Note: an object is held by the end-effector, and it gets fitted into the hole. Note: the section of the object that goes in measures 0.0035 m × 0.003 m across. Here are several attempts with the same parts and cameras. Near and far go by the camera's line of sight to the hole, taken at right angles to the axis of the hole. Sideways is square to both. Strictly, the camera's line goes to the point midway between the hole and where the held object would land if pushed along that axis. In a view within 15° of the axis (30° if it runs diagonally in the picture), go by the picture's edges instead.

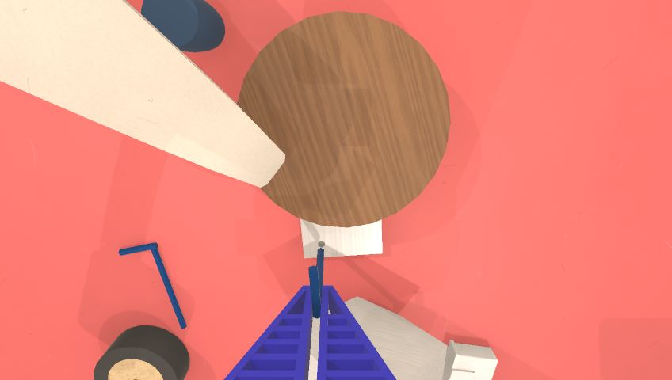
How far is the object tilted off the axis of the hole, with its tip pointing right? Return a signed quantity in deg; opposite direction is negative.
0

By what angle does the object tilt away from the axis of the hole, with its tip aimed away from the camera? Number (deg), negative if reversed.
0

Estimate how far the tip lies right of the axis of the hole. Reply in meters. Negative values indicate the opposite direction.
0.0000

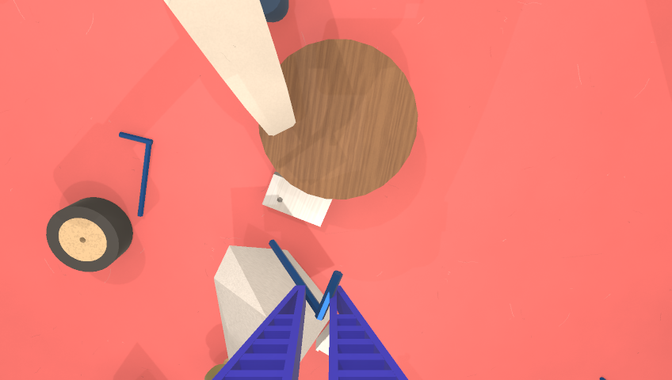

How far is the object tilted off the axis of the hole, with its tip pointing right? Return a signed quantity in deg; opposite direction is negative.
-30

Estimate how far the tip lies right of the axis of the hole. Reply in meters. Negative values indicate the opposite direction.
0.0040

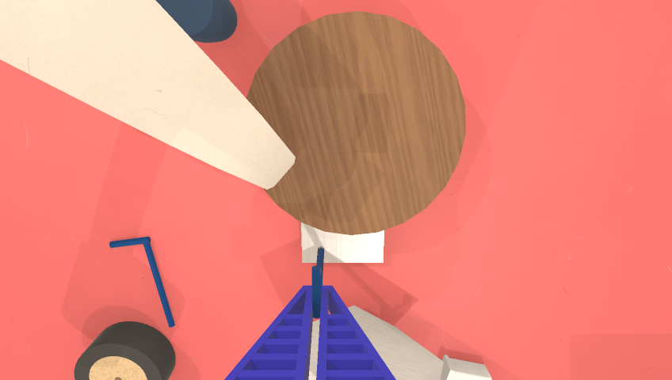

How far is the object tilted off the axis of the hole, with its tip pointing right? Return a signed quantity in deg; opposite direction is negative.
0

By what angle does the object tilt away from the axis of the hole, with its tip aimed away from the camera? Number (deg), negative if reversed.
0

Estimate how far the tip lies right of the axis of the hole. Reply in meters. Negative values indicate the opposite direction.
0.0000

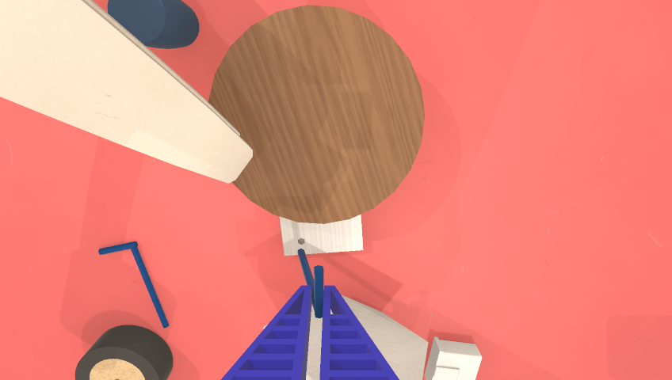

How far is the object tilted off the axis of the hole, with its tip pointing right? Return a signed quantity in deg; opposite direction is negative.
-12

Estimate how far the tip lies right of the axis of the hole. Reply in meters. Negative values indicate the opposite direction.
0.0006

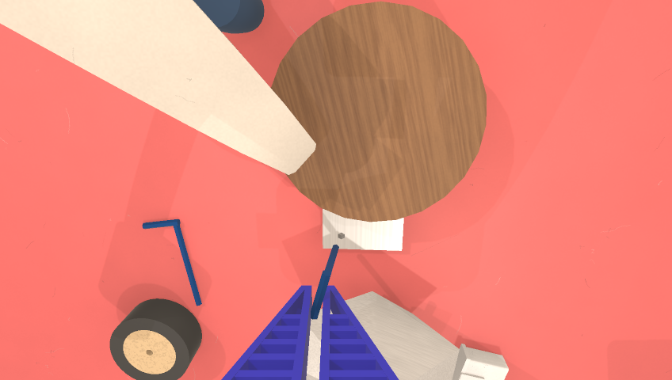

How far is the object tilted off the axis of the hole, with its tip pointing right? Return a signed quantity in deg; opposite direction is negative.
5

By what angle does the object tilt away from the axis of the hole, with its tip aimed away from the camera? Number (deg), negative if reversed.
-2

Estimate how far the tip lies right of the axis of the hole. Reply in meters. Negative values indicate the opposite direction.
-0.0019
